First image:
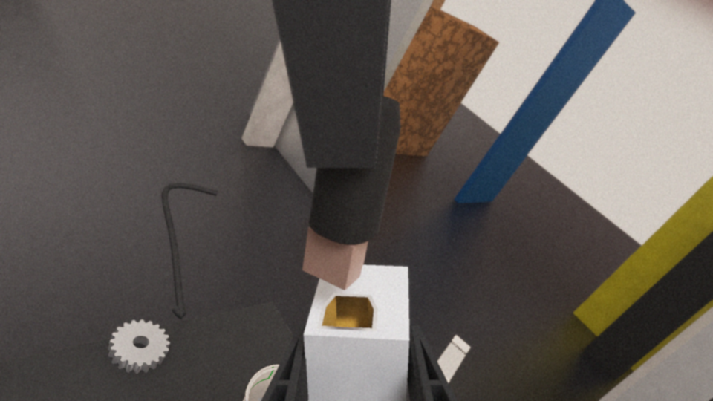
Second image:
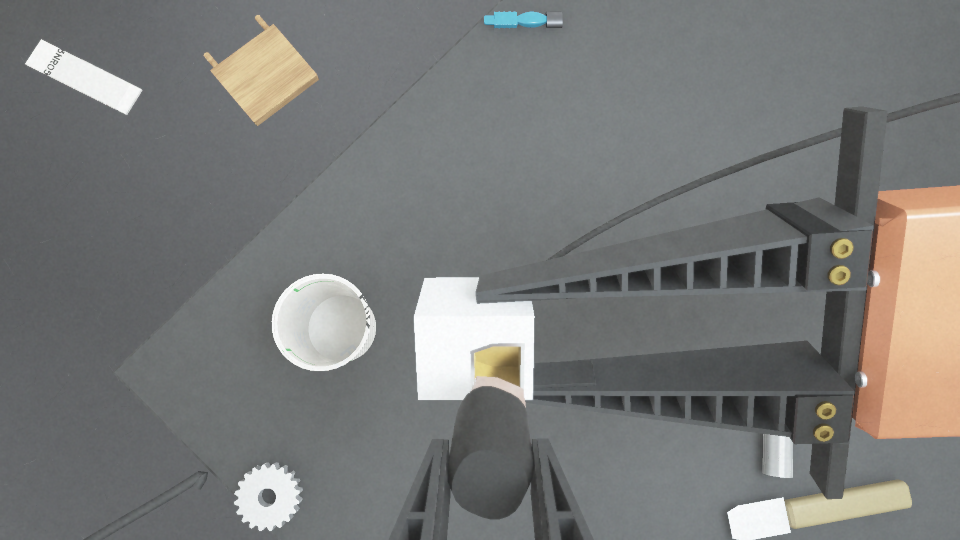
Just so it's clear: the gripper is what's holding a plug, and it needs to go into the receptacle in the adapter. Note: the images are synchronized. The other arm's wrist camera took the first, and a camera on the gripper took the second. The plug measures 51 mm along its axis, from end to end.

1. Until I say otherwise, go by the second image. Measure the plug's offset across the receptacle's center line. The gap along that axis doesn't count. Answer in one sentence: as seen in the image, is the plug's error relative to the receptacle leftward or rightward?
Its error is leftward.
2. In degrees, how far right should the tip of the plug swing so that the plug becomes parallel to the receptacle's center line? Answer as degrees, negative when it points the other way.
-1
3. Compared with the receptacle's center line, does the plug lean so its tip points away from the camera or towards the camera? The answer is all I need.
away
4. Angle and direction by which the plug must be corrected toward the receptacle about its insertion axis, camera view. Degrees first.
24° counterclockwise
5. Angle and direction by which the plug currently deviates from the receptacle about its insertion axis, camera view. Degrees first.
24° clockwise
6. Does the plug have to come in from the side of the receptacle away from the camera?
Yes
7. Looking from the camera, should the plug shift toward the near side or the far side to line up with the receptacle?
Near side
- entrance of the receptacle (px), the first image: [349, 311]
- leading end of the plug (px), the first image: [336, 270]
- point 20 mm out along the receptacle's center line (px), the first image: [348, 253]
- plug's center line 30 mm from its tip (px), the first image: [353, 176]
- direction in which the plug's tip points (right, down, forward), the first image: [-0.17, 0.89, 0.41]
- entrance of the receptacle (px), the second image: [497, 367]
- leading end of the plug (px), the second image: [491, 399]
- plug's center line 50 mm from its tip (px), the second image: [489, 482]
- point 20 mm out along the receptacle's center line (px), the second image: [498, 400]
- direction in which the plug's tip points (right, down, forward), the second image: [0.02, -0.17, 0.99]
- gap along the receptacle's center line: 13.1 mm
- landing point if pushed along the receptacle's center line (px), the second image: [491, 378]
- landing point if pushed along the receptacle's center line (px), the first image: [337, 306]
